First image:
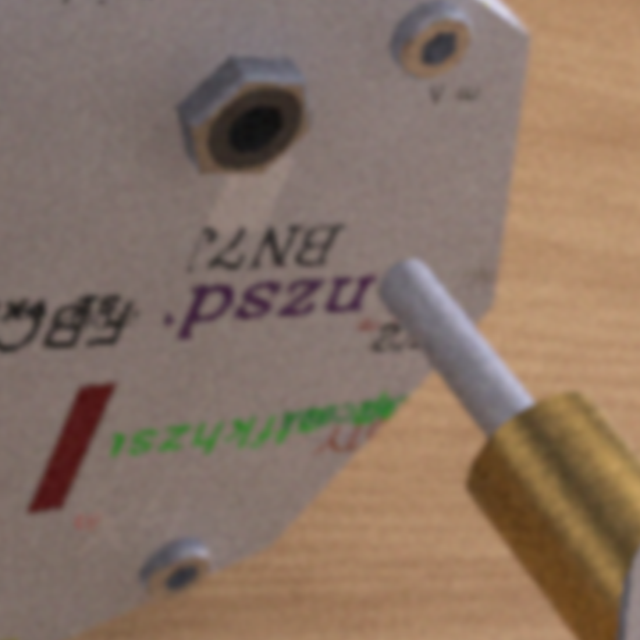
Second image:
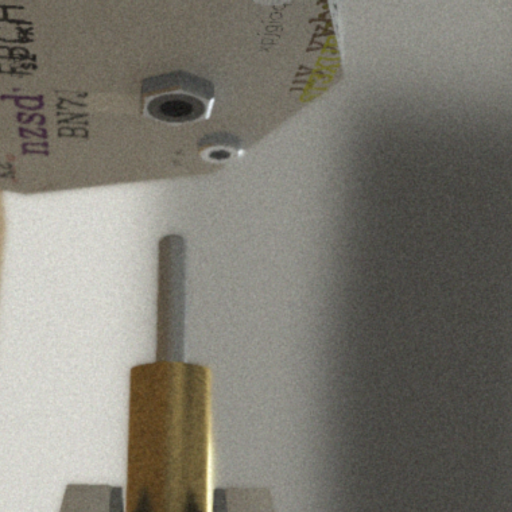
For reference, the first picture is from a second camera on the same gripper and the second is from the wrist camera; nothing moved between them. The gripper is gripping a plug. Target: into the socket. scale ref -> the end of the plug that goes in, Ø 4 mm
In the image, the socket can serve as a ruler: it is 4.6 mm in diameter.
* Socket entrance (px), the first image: (255, 128)
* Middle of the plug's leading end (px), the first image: (397, 276)
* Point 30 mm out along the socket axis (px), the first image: (462, 396)
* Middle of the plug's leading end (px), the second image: (173, 237)
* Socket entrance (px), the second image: (176, 108)
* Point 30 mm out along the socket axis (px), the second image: (172, 322)
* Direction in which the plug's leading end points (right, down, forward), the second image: [0.02, -0.96, 0.26]
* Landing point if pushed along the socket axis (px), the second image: (175, 116)
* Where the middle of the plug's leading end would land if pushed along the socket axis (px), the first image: (281, 128)
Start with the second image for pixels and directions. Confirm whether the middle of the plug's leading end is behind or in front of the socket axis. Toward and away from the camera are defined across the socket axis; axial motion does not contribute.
Behind
